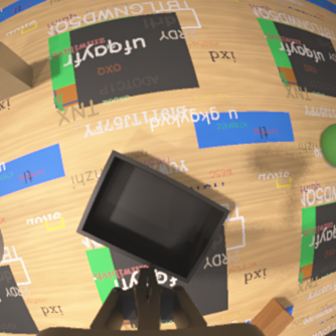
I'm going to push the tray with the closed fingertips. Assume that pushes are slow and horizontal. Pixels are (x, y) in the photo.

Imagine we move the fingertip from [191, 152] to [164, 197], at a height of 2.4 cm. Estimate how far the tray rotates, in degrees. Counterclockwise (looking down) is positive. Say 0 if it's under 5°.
0

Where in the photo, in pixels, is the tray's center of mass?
[152, 215]

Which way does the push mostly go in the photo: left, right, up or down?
down
